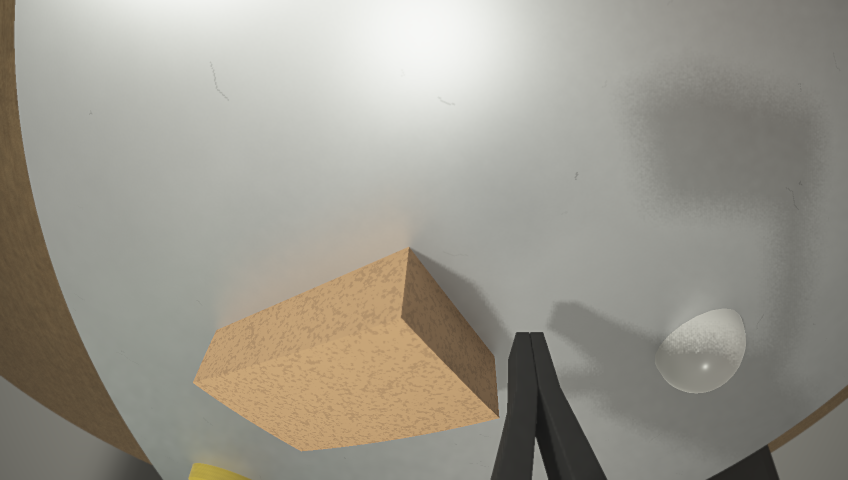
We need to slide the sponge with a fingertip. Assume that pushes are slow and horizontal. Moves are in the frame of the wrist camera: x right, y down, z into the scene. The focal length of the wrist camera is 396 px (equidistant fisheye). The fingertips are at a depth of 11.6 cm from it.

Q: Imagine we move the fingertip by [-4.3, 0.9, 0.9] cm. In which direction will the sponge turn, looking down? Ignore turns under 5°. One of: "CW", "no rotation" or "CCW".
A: CCW
